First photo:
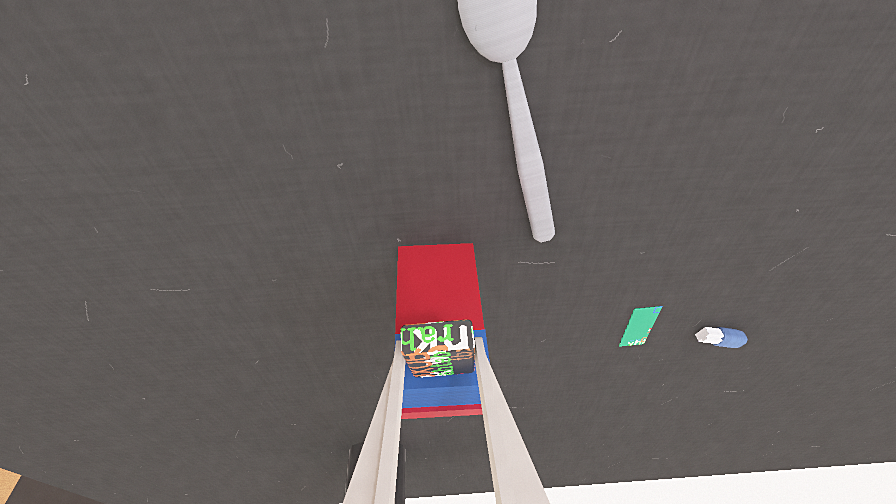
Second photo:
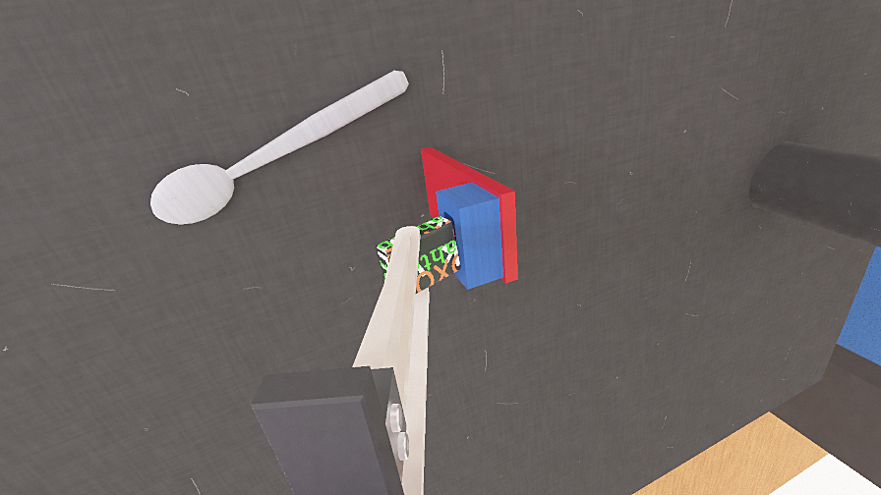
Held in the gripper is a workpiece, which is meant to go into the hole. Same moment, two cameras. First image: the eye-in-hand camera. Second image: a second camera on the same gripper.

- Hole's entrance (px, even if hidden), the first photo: (441, 358)
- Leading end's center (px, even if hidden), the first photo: (443, 362)
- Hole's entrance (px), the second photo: (451, 240)
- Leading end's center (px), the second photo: (450, 242)
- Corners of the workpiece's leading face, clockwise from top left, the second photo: (438, 215), (452, 221), (461, 269), (448, 261)
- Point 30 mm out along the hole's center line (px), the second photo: (389, 258)
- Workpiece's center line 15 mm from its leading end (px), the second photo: (422, 256)
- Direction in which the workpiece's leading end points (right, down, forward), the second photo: [0.80, -0.41, 0.43]
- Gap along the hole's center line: 2 mm
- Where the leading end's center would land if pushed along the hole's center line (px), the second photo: (454, 241)
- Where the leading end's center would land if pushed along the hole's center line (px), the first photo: (443, 364)

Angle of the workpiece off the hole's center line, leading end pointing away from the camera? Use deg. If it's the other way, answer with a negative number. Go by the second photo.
9

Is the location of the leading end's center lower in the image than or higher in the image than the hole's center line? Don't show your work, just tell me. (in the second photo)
Lower

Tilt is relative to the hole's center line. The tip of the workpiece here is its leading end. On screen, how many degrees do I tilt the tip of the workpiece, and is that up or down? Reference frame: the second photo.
9°, down

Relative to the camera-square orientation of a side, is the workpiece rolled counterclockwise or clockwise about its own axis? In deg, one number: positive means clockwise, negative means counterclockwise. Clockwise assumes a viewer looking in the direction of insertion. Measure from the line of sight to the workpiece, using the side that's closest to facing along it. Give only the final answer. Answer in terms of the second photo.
32

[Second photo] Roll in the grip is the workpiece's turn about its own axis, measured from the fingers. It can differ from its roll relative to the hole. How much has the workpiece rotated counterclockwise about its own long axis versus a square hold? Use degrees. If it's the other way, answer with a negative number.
2

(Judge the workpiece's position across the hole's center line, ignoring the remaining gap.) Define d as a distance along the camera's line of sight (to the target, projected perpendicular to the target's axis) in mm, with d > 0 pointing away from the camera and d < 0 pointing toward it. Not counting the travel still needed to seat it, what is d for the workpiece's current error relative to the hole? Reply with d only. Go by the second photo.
-3

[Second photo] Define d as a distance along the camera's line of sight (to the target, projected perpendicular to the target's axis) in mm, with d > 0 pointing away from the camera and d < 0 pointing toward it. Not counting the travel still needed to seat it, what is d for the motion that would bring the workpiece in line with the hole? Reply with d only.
3
